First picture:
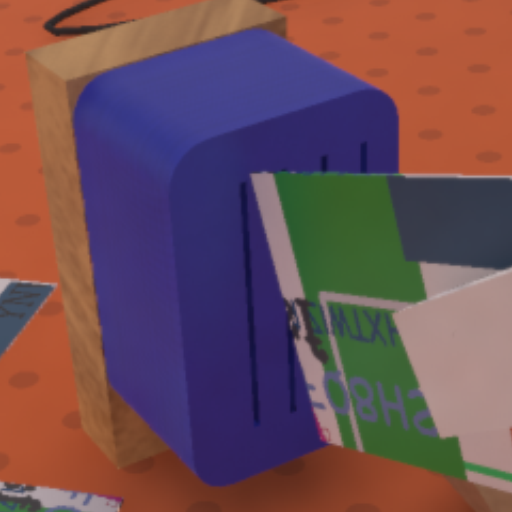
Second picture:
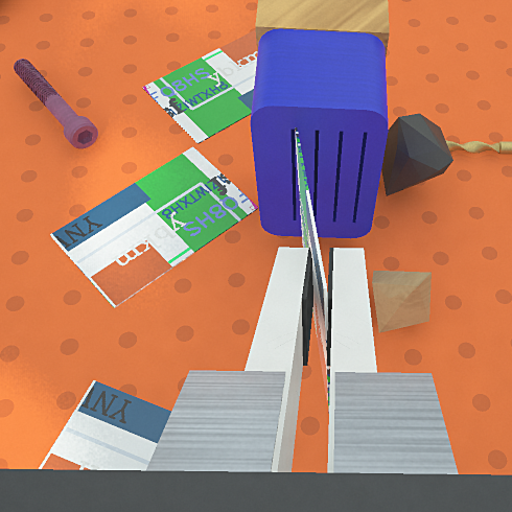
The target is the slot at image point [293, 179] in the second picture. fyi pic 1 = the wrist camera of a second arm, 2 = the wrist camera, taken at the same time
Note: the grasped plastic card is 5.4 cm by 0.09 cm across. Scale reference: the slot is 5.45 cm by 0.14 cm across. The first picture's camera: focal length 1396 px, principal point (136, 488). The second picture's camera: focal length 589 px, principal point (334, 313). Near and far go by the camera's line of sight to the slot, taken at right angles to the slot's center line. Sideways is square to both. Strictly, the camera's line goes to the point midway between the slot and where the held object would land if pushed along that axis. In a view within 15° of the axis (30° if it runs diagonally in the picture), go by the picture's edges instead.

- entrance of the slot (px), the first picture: (250, 311)
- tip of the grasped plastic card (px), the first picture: (288, 311)
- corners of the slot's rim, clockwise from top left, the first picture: (239, 188), (246, 186), (259, 421), (254, 423)
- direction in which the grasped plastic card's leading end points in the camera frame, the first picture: [-0.51, -0.20, 0.83]
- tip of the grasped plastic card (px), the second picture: (300, 192)
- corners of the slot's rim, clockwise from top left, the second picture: (290, 130), (294, 131), (296, 219), (293, 219)
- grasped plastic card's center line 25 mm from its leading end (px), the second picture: (306, 230)
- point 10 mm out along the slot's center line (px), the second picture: (292, 199)
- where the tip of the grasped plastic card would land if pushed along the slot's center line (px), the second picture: (301, 173)
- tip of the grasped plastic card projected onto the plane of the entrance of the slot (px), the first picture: (262, 290)

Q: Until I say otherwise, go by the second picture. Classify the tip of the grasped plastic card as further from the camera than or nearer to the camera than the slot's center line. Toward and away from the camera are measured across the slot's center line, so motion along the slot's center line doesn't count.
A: nearer

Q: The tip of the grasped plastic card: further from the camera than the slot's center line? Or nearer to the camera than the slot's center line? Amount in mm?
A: nearer, 3.8 mm

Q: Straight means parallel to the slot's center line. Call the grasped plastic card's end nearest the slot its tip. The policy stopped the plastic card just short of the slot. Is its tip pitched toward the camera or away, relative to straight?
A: Its tip is pitched away from the camera.

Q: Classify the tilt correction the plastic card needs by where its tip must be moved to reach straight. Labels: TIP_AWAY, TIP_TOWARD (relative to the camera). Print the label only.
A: TIP_TOWARD

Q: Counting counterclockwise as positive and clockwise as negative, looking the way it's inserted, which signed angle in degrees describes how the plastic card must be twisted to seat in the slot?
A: -2.6°

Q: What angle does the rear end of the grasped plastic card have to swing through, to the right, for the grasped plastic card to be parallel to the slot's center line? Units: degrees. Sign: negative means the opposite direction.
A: -6.7

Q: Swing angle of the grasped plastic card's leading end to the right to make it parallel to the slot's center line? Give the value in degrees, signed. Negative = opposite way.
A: 6.7

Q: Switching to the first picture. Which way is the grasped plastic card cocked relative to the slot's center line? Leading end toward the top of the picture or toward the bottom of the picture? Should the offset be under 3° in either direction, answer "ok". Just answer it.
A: down

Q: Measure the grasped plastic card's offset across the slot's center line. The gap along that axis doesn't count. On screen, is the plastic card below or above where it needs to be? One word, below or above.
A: above
